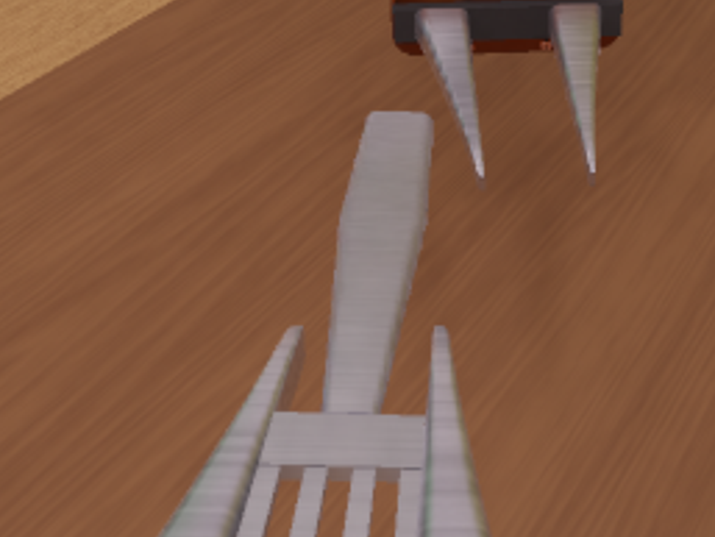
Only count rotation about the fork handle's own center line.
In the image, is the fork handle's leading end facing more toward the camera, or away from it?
Away
